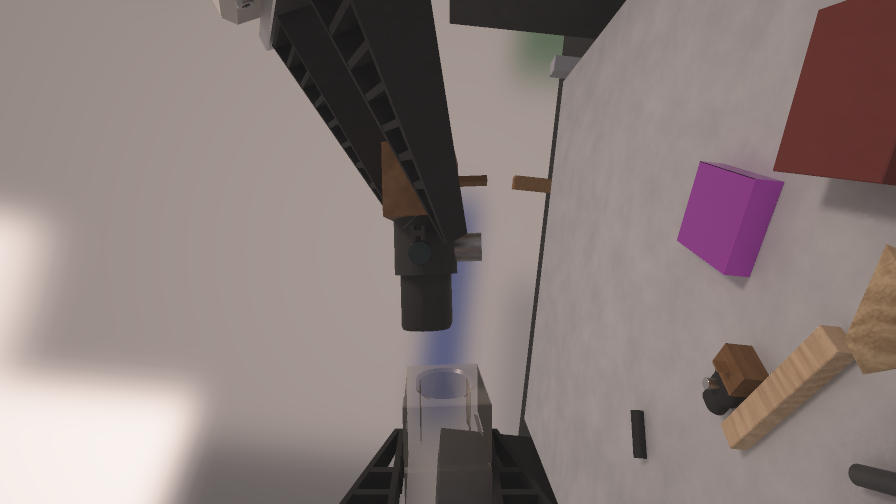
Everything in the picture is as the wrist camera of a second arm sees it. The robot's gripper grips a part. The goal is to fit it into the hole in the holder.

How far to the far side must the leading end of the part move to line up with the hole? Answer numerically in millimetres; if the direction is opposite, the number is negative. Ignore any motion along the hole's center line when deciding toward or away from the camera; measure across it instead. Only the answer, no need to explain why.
-3
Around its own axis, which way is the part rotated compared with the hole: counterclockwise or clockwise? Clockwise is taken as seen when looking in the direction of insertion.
clockwise
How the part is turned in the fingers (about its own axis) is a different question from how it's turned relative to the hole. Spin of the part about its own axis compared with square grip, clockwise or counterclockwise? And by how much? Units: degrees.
clockwise, 28.4 degrees
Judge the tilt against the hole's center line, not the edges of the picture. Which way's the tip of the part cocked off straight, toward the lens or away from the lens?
Toward
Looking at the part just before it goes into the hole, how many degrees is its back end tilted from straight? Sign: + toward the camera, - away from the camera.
-7.3°
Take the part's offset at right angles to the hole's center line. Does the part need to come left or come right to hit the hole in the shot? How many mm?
Right, 4 mm
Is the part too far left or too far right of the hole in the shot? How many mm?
Left, 4 mm
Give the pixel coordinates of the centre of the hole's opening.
(444, 382)
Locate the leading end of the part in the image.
(427, 326)
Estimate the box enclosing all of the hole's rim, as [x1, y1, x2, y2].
[419, 369, 470, 397]
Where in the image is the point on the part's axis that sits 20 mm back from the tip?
(426, 259)
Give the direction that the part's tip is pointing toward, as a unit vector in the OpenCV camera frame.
[0.03, 1.00, -0.03]
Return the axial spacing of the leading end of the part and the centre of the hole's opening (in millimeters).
16 mm
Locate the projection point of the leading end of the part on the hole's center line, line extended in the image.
(443, 328)
